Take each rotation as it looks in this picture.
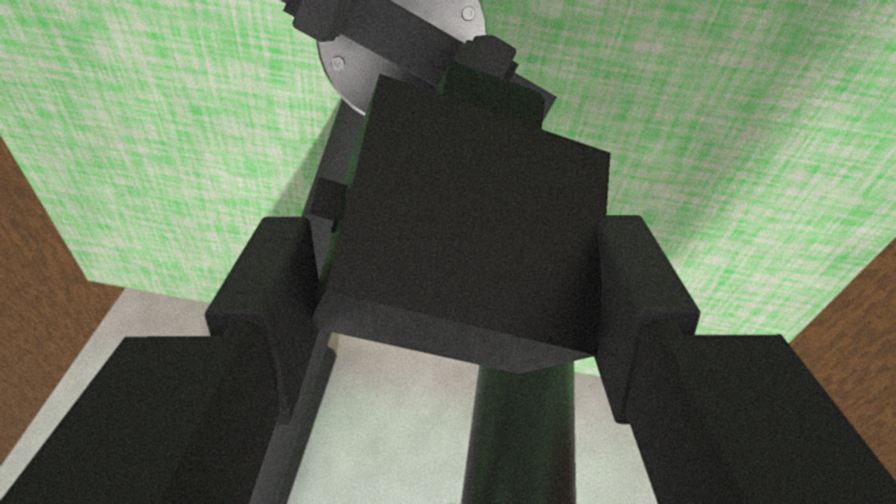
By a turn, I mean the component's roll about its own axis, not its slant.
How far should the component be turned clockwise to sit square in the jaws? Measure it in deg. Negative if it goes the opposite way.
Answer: -19.0
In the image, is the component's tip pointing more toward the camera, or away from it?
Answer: away
